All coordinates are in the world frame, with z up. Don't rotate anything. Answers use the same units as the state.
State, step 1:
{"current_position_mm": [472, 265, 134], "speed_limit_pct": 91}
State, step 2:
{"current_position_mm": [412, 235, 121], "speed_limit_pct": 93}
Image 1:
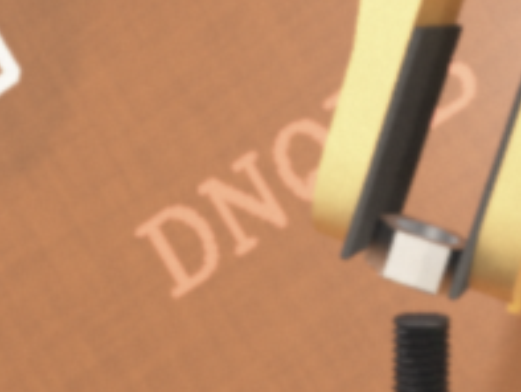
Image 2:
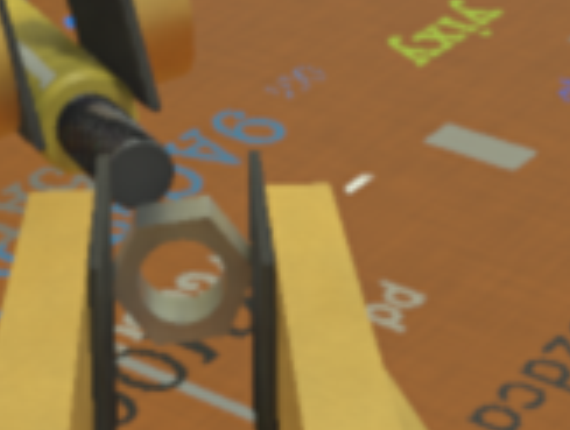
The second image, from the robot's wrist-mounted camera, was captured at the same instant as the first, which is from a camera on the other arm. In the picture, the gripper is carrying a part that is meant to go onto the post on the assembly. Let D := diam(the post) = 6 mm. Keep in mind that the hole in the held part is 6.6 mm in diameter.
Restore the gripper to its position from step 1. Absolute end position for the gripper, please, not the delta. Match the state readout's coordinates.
[472, 265, 134]
